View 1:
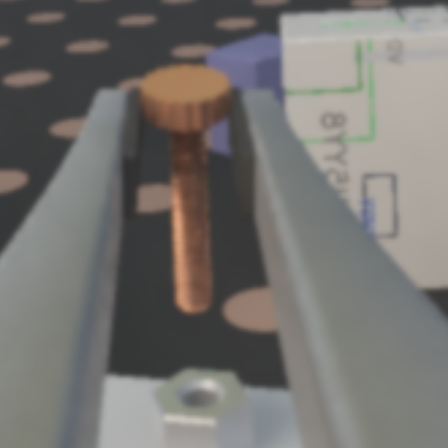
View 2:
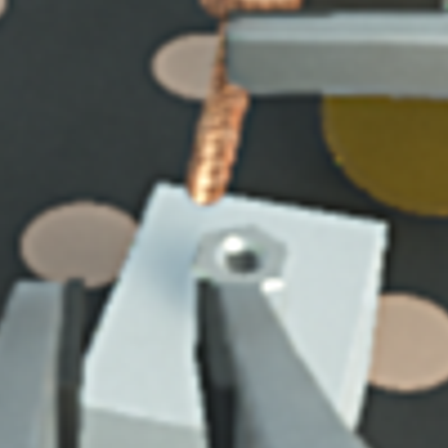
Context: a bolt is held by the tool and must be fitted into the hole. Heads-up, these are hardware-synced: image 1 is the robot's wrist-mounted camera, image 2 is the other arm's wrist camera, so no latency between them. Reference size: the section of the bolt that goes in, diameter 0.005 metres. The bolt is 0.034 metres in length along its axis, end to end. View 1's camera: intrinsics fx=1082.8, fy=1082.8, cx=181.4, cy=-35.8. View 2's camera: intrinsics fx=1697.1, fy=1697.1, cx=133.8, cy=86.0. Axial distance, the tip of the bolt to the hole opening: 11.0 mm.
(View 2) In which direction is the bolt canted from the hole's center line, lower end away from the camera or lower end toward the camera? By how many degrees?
Toward, 2°

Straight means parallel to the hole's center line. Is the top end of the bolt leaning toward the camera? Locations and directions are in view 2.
No

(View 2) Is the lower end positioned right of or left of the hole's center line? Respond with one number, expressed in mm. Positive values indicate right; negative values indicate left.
-5.3

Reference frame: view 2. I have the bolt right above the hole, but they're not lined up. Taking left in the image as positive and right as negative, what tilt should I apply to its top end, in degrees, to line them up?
9°

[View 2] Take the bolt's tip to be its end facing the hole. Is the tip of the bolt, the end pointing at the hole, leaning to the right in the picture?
No
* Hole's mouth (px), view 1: (199, 393)
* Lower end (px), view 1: (193, 302)
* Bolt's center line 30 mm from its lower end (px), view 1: (186, 112)
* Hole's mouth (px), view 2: (242, 256)
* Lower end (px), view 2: (203, 194)
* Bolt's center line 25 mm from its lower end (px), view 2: (240, 37)
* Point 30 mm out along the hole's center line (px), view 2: (250, 78)
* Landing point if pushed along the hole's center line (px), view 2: (202, 256)
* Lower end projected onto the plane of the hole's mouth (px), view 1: (198, 372)

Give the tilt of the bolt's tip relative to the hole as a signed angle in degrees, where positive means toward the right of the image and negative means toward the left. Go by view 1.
-2°

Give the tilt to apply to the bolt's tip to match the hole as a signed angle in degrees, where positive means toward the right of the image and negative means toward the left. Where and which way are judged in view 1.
+2°

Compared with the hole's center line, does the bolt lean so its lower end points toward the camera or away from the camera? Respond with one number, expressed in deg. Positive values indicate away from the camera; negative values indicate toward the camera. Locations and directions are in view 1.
9
